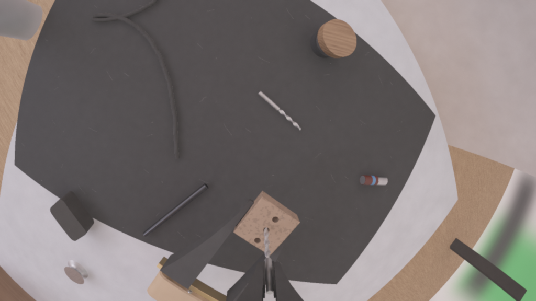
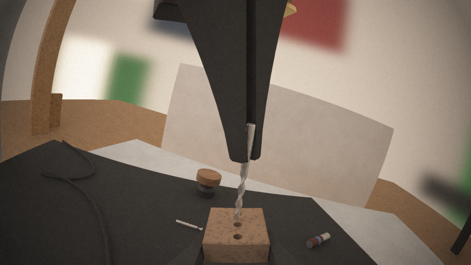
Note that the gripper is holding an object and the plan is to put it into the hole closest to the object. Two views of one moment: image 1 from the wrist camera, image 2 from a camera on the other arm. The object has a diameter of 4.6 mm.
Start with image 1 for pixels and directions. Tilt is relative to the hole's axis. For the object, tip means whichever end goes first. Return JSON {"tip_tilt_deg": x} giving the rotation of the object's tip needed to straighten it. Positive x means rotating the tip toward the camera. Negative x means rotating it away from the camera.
{"tip_tilt_deg": -10}
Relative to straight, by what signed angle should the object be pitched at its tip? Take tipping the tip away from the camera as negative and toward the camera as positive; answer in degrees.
-10°
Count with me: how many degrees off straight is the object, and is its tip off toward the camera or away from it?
10 degrees, toward the camera.
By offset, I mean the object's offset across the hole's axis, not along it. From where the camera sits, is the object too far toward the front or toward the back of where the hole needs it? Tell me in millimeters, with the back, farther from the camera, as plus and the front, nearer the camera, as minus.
-2 mm
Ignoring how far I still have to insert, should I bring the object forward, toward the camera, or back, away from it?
I should bring it back.
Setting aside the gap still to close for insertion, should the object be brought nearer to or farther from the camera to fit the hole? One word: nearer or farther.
farther
